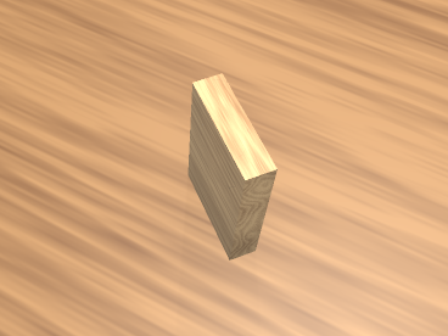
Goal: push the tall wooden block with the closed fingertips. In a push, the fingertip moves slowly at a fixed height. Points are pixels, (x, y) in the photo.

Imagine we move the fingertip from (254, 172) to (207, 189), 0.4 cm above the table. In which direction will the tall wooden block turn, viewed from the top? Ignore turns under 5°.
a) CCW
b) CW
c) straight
a

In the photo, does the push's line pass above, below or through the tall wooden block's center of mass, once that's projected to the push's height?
Above it

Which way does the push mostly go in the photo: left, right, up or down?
left
